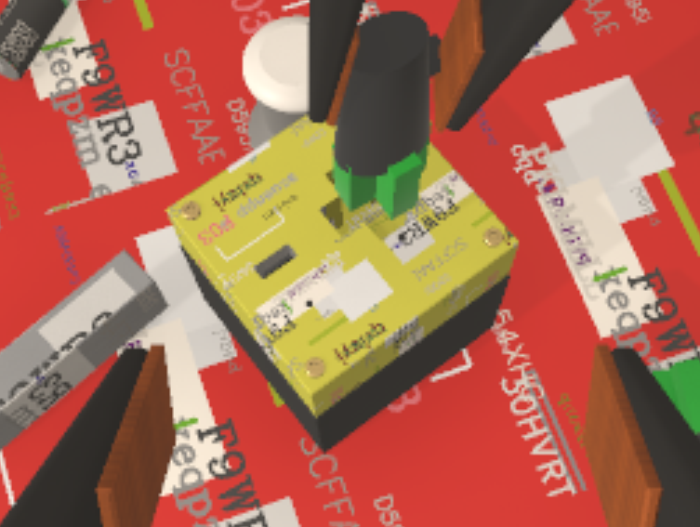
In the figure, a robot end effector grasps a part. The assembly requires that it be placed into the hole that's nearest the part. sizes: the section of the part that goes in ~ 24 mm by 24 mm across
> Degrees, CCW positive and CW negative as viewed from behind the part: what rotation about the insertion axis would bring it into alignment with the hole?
5°

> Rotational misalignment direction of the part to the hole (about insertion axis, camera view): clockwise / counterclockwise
clockwise

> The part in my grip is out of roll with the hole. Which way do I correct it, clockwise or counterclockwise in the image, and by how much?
Counterclockwise, by 5°.

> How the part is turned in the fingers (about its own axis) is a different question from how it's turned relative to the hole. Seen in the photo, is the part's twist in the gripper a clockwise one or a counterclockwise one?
It's a counterclockwise twist.

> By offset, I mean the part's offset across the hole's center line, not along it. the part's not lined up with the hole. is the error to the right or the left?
to the right

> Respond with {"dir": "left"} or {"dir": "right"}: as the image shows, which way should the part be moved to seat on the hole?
{"dir": "left"}

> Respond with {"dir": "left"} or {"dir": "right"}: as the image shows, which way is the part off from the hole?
{"dir": "right"}

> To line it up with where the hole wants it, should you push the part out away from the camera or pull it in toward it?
Push out

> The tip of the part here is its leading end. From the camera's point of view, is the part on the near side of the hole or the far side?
The near side.
